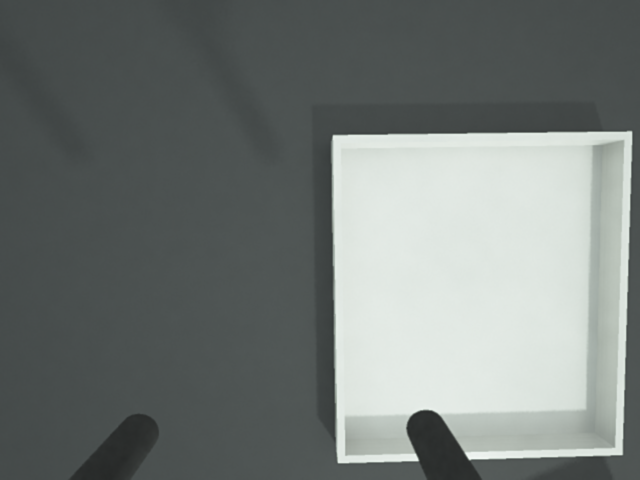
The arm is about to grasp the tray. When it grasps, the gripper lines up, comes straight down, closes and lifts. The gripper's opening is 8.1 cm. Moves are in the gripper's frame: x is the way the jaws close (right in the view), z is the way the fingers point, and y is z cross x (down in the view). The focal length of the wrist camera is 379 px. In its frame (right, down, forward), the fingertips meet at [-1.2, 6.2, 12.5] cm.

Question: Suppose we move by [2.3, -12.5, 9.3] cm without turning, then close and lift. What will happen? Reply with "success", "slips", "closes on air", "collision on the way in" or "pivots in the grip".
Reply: closes on air

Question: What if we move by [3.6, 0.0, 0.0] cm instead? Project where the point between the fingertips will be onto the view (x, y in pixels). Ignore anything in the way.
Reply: [392, 427]

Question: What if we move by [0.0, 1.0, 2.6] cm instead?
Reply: [288, 417]
